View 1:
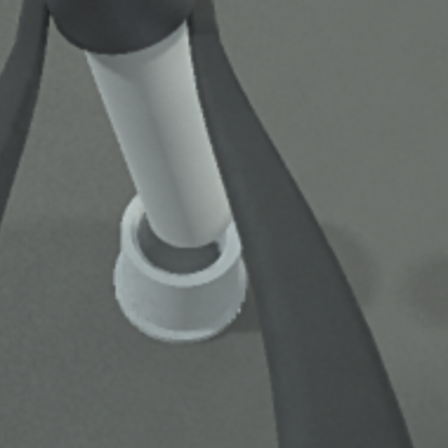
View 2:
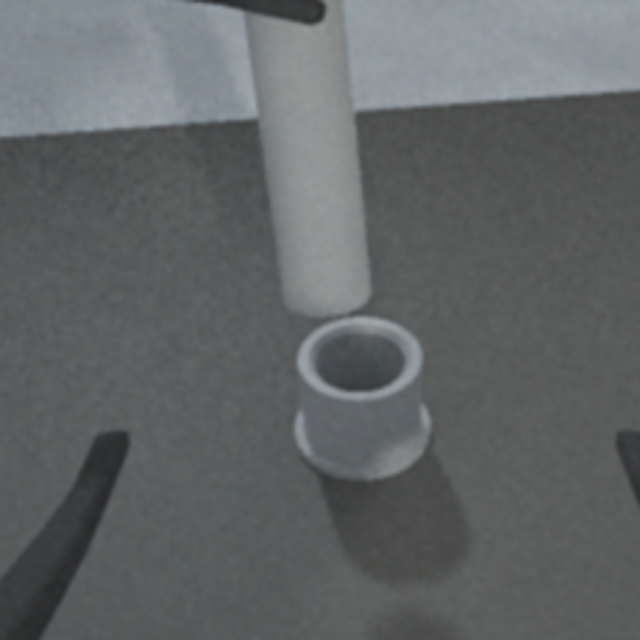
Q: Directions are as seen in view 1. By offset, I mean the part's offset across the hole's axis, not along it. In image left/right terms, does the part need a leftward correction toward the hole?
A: Yes

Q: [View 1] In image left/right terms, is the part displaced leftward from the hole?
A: No

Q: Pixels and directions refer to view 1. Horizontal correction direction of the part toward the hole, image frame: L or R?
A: L

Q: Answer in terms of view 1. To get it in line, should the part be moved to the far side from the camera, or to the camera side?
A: To the far side from the camera, 6.4 mm.

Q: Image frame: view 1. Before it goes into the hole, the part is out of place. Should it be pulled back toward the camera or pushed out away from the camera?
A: Pushed out

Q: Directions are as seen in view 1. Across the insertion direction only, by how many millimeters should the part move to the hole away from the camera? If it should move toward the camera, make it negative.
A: +6.4 mm

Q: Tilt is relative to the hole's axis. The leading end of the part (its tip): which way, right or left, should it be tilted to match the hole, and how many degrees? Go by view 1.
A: Left, 11°

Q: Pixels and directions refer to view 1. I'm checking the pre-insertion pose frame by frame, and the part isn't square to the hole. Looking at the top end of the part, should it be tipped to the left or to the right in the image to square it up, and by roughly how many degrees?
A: To the right, about 11°

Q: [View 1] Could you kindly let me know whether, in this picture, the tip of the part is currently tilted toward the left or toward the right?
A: The tip is tilted toward the right.

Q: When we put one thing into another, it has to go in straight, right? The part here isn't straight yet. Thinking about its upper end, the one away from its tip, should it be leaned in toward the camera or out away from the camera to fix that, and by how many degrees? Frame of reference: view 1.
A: Out away from the camera, 2 degrees.

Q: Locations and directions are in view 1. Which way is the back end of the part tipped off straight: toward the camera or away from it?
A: The back end is tipped toward the camera.
